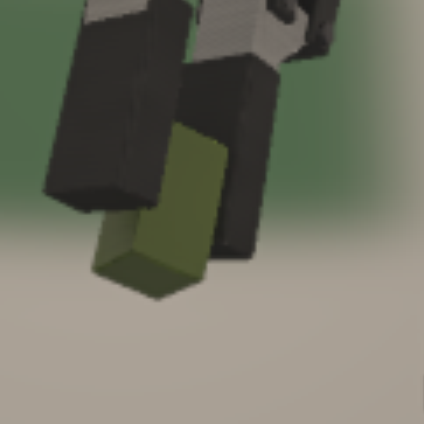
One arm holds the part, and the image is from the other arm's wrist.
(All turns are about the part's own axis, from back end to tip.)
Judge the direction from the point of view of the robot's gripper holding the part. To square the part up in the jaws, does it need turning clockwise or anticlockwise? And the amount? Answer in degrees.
anticlockwise, 21 degrees
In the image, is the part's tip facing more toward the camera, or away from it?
toward
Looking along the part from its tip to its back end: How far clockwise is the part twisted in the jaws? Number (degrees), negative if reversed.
-21
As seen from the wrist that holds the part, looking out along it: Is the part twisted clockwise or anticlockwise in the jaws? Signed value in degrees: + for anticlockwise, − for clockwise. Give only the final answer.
-21
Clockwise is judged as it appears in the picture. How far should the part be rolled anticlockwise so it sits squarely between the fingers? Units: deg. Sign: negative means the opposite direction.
-21
